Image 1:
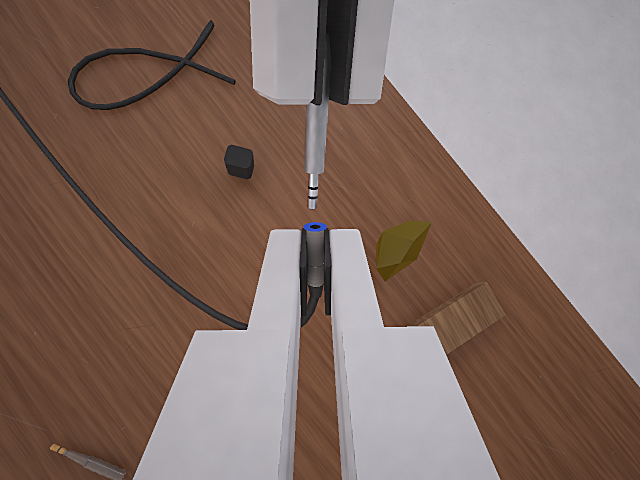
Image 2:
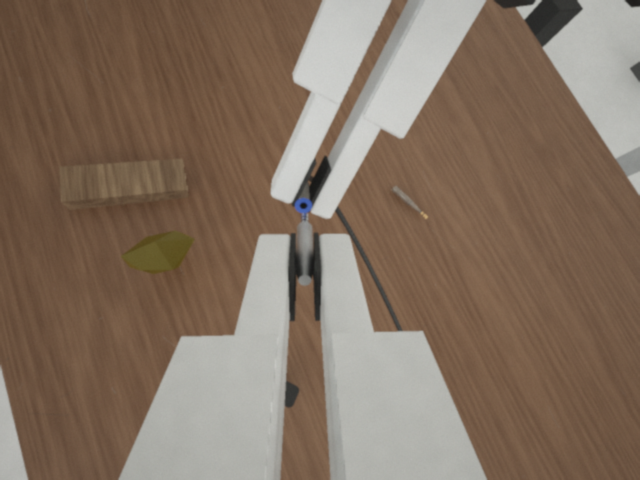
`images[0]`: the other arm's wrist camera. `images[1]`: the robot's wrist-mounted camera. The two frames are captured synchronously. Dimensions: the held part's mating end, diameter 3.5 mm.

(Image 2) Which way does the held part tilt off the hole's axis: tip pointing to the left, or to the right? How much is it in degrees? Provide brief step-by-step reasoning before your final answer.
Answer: Tip at [304, 215]
50 mm back along its center line: [304, 274]
If it were straight, that would be at [306, 286]
The difference has a component of 1.6 px to the left
At about 2.79 px/mm, that's 1.6 / 2.79 = 0.6 mm
Its rear end leans asin(0.6 / 50) = 1° that way, so its tip points to the right
=> right, 1°

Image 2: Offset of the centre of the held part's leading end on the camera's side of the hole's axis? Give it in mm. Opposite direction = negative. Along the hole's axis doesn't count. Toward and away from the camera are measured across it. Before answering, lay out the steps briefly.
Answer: Image 2: tip at [304, 215], hole at [303, 205]
Image 1: tip at [311, 208], hole at [315, 226]
Let g be the gap along the axis, d the offset away from image 2's camera, and s the offset to the right in image 2
s ≈ 0.4 mm
In image 2 it looks 4.7 mm out along the axis: 0.49 g + 0.87 d = 4.7
In image 1 it looks 6.7 mm out along the axis: 0.92 g + 0.35 d - 0.18 s = 6.7
Solving: g = 6.8 mm, d = 1.6 mm
=> -1.6
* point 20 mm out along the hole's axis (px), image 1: [314, 172]
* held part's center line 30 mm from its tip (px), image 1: [316, 121]
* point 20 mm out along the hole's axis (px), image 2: [304, 227]
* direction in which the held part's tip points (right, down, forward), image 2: [-0.06, -0.48, 0.88]
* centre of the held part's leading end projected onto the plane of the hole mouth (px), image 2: [304, 208]
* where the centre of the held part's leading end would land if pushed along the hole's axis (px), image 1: [312, 225]

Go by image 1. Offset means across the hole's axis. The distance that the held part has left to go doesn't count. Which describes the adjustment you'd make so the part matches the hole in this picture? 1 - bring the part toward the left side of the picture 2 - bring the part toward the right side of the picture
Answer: 2
